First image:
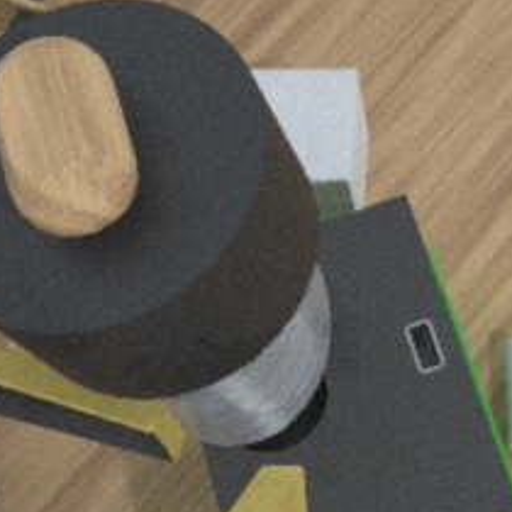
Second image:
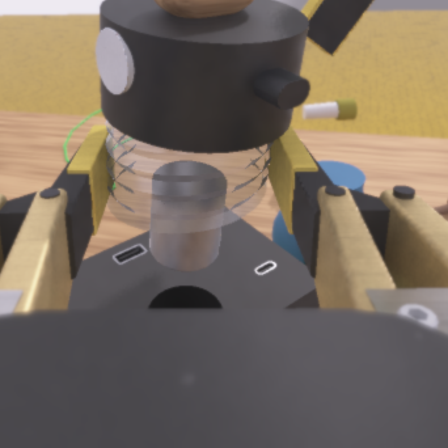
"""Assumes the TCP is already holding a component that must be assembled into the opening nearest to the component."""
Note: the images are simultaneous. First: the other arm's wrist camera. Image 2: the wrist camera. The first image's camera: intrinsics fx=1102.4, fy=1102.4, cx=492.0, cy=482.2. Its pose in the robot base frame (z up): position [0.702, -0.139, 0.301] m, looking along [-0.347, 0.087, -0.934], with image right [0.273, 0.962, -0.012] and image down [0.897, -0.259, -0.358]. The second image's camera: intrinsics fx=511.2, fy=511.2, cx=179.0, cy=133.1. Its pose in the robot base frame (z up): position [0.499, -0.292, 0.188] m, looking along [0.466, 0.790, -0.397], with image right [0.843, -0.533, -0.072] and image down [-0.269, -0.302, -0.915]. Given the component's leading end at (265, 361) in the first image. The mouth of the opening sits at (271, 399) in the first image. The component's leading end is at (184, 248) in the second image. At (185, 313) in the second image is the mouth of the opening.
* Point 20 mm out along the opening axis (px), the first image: (247, 365)
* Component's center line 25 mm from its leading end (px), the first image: (225, 317)
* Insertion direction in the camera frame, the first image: [0.10, 0.33, 0.94]
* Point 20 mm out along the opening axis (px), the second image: (184, 272)
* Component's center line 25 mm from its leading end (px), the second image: (188, 190)
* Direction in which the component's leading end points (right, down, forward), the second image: [-0.06, 0.88, 0.47]
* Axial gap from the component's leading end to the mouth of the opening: 25.6 mm
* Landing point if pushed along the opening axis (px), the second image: (185, 300)
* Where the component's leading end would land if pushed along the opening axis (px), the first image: (294, 405)

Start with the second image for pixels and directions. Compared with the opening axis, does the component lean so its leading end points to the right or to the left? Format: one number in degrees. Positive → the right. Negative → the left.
-5

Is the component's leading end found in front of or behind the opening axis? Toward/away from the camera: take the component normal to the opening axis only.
Behind

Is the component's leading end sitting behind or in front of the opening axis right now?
Behind

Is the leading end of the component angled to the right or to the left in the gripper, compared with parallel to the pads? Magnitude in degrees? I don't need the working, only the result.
5° left

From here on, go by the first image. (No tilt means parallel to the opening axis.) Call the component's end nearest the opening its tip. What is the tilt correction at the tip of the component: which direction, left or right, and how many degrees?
Left, 2°

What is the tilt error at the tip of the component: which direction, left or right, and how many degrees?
Right, 2°
